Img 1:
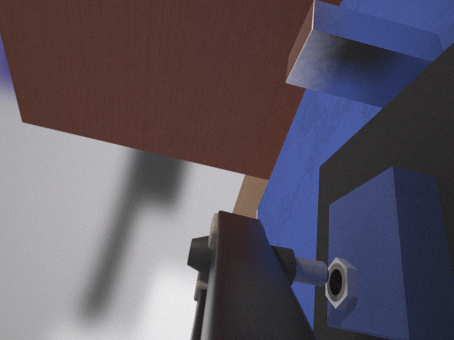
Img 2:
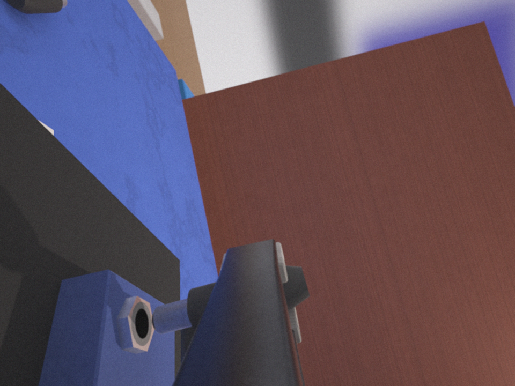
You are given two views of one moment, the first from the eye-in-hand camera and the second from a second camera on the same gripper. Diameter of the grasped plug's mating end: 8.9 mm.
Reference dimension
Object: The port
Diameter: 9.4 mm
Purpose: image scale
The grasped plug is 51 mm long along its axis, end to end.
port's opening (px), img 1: (335, 282)
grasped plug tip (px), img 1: (325, 274)
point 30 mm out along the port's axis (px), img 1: (257, 265)
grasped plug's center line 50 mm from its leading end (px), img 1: (193, 252)
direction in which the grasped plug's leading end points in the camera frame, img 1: [0.98, 0.18, 0.05]
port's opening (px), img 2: (142, 323)
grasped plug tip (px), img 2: (156, 321)
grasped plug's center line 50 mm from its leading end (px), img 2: (301, 282)
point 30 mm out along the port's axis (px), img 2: (230, 304)
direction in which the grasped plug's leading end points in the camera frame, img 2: [-0.96, 0.28, 0.07]
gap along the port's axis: 4 mm
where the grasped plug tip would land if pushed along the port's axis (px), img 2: (144, 323)
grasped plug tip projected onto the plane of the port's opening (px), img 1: (335, 276)

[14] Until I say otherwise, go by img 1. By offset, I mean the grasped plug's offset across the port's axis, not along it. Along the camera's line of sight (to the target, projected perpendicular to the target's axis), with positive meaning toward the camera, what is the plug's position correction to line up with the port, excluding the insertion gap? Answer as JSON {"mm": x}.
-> {"mm": 1}

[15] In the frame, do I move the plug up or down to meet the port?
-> down

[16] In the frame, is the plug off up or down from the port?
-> up

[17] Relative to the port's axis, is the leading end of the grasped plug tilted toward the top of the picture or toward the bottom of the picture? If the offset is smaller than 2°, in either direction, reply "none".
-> up

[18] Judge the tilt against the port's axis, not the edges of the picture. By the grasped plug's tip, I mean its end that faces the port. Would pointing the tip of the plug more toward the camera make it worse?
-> Yes

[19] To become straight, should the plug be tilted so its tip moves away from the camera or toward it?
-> It should be tilted so its tip moves away from the camera.

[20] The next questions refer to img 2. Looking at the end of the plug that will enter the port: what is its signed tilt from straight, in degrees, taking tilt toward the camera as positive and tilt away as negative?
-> -2°

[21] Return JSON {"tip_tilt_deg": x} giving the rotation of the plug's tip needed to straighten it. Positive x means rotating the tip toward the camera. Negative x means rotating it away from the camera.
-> {"tip_tilt_deg": 2}
